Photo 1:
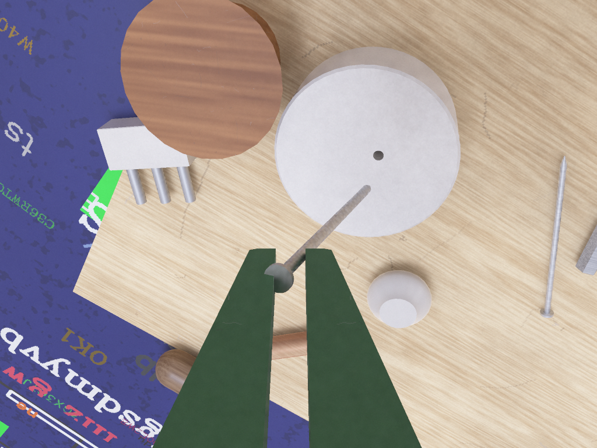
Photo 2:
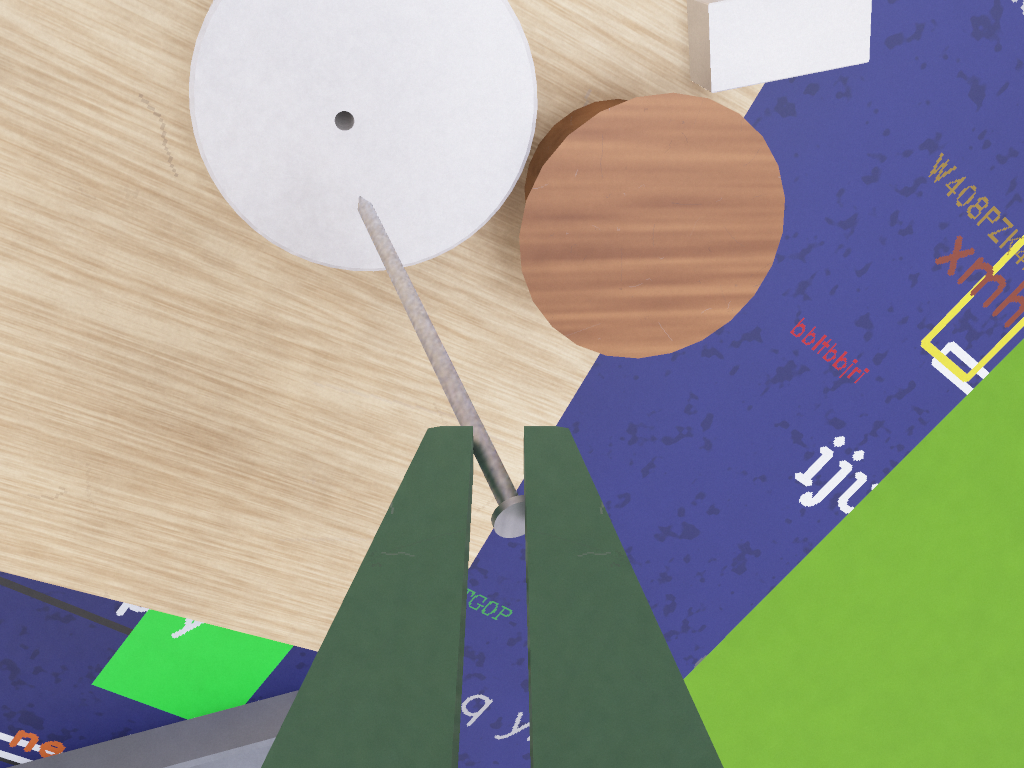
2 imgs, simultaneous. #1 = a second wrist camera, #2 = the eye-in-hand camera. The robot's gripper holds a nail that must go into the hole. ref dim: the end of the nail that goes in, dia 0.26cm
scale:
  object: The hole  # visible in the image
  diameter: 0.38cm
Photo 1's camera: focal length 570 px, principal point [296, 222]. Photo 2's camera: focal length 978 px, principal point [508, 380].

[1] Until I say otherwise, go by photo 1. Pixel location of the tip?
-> [369, 186]
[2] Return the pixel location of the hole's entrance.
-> [378, 155]
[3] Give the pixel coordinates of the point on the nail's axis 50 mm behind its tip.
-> [318, 237]
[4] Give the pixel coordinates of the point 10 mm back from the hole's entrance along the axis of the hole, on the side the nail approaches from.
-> [376, 167]
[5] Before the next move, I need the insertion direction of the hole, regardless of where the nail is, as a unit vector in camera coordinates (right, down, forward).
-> [0.20, -0.49, 0.85]
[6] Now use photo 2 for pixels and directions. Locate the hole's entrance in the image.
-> [344, 120]
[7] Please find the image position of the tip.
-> [359, 197]
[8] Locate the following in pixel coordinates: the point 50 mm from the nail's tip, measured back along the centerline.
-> [451, 383]
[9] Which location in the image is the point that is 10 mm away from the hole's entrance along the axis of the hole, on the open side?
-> [347, 133]
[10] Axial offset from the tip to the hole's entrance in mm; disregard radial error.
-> 34.1 mm
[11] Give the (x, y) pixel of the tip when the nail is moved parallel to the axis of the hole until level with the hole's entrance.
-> [348, 143]
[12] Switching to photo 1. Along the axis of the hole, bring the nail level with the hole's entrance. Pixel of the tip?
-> [378, 143]
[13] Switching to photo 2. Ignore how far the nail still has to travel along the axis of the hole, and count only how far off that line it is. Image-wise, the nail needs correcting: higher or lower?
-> Higher
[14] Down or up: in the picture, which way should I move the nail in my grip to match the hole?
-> up
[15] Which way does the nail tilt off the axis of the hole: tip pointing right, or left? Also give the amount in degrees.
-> left, 9°
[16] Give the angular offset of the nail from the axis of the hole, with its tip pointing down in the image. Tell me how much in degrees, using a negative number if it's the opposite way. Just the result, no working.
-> -11
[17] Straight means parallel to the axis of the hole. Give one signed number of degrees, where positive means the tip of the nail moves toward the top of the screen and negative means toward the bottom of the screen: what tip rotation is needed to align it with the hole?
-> -11
